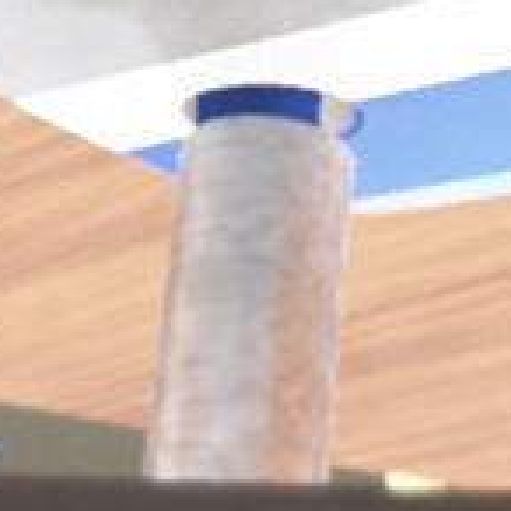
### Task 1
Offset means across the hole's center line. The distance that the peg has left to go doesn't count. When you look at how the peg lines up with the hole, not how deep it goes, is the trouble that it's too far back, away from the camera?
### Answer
No

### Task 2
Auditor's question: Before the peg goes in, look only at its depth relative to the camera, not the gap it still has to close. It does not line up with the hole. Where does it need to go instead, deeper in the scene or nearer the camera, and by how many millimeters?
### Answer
Deeper in the scene, 2.5 mm

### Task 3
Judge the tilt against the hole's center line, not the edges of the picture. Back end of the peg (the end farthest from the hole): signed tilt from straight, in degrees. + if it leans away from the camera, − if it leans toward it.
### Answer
-7°

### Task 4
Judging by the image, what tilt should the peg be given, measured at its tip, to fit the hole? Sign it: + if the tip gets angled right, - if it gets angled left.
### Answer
-4°

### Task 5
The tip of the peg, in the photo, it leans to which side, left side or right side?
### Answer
right

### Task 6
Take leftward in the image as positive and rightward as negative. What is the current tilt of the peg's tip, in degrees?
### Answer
-4°
